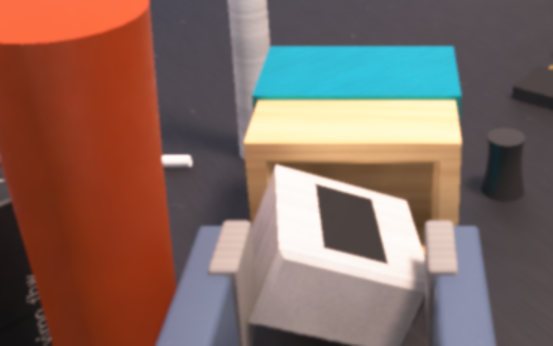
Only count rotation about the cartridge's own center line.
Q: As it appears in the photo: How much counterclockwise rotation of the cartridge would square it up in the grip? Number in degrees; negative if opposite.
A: 22
